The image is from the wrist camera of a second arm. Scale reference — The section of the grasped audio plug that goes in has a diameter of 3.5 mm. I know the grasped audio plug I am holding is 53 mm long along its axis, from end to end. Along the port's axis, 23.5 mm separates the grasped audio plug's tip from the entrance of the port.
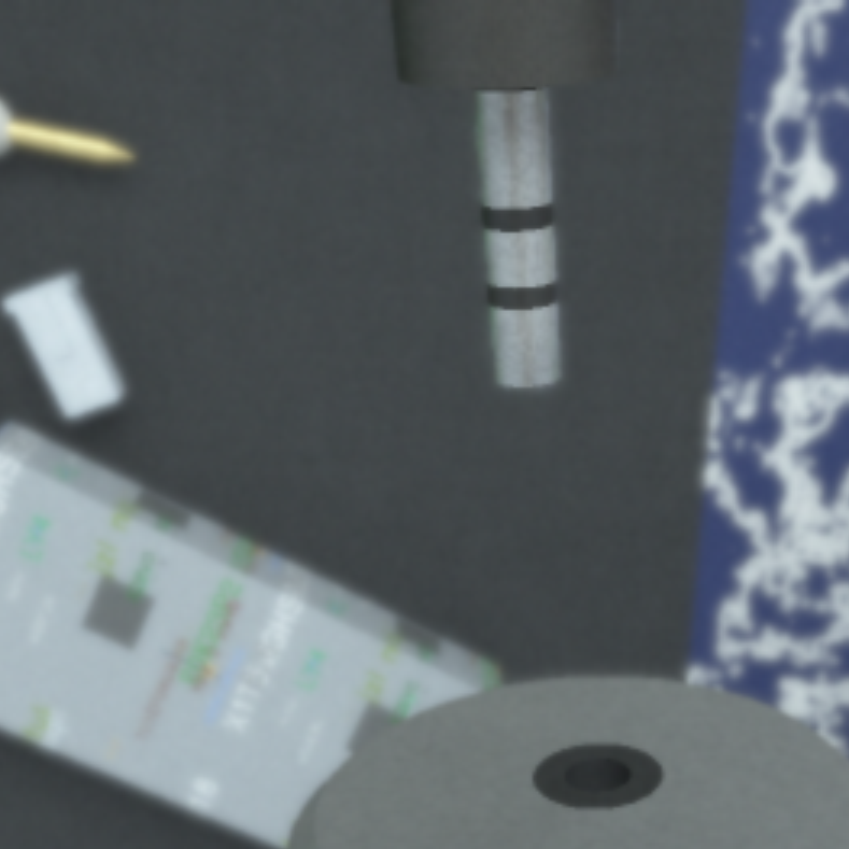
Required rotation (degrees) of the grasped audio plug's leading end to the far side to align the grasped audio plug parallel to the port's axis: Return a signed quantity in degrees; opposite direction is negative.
0
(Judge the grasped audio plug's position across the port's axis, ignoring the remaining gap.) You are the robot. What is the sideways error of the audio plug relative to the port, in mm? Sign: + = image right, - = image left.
-3 mm
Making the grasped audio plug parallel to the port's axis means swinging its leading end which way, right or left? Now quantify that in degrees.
0 degrees
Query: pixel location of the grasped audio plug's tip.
x=528, y=387
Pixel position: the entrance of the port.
x=597, y=775
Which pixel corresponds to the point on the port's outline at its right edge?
x=631, y=773
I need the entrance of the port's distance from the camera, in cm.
9.3 cm
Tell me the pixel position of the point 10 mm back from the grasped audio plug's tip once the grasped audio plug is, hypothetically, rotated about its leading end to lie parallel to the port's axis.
x=514, y=171
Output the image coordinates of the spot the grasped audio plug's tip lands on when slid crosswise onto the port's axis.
x=582, y=382
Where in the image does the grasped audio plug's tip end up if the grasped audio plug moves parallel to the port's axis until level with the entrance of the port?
x=552, y=782
